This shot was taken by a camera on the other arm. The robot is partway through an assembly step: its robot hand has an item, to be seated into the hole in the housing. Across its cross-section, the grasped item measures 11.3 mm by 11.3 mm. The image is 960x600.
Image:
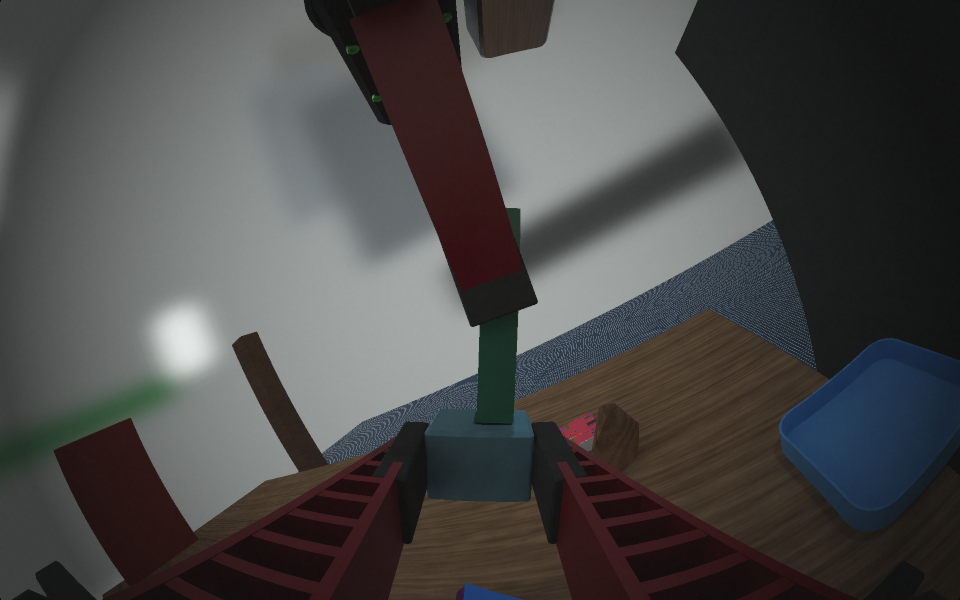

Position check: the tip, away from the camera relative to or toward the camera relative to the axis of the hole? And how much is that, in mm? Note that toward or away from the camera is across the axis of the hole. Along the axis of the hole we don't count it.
0.0 mm
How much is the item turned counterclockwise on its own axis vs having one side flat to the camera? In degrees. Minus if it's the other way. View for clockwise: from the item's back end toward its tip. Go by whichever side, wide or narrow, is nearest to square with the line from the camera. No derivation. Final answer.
3
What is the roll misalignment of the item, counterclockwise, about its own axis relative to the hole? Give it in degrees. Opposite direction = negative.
3
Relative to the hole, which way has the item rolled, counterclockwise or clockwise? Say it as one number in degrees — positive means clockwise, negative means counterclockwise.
-3
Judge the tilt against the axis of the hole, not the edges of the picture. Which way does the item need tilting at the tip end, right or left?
Right
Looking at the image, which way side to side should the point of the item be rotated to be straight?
Right
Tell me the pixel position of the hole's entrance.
(494, 418)
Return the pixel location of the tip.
(494, 417)
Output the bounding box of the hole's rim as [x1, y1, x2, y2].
[474, 412, 512, 424]
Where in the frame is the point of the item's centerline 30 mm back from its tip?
(497, 324)
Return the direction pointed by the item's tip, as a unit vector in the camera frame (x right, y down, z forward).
[-0.03, 1.00, 0.00]
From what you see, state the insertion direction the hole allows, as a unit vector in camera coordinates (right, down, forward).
[0.00, 1.00, -0.01]
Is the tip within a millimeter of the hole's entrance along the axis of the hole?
yes
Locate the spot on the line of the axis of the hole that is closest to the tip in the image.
(494, 417)
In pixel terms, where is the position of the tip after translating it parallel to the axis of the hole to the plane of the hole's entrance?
(494, 418)
